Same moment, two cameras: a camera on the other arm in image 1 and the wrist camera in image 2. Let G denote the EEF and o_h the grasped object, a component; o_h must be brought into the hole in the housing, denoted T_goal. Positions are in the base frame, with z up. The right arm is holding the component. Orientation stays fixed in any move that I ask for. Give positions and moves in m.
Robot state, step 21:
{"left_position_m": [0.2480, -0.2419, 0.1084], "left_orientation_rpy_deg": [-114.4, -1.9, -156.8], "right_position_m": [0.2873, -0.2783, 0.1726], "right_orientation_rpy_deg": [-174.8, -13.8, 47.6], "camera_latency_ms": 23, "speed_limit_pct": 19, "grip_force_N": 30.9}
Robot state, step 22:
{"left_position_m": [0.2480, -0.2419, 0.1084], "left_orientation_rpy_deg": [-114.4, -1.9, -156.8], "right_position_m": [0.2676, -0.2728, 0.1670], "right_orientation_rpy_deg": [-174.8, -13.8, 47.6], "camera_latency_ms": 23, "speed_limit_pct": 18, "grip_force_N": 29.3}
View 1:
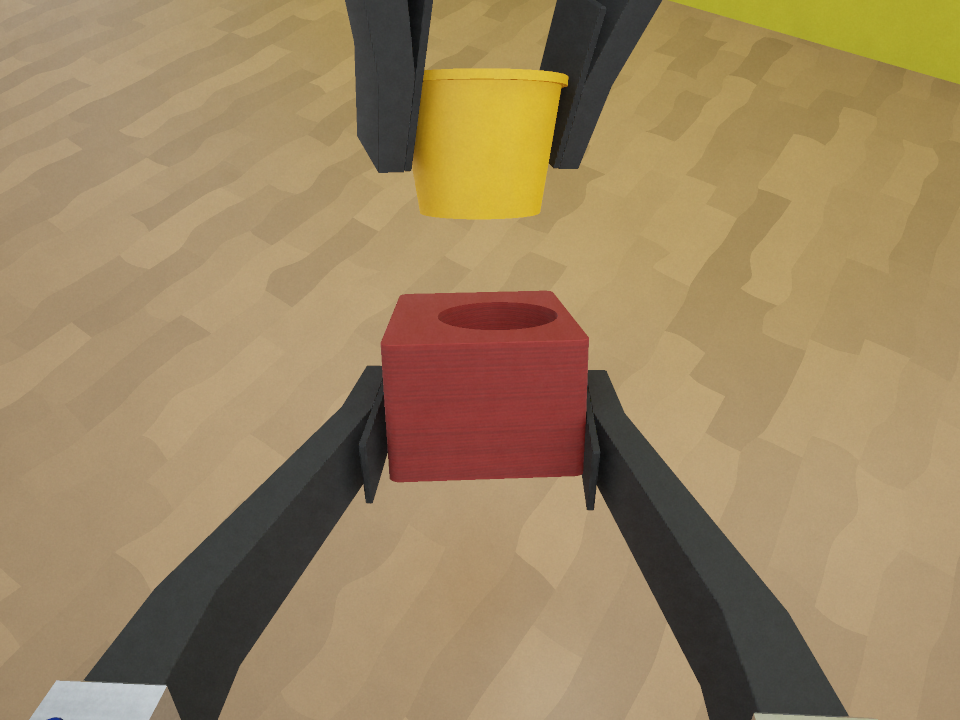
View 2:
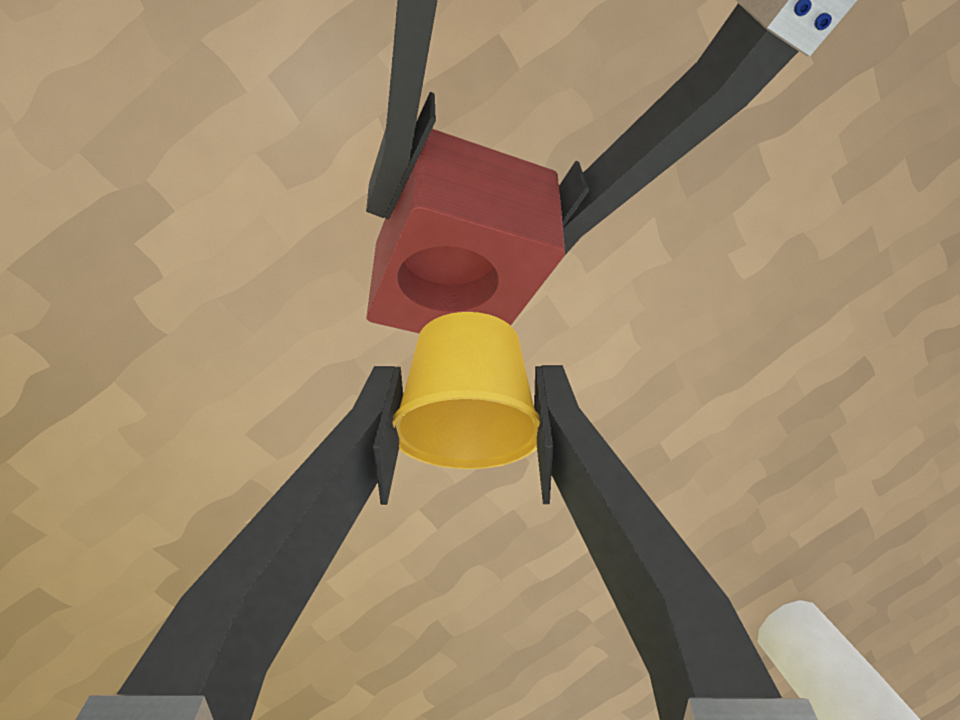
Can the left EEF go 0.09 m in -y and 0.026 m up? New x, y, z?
[0.2480, -0.3319, 0.1344]
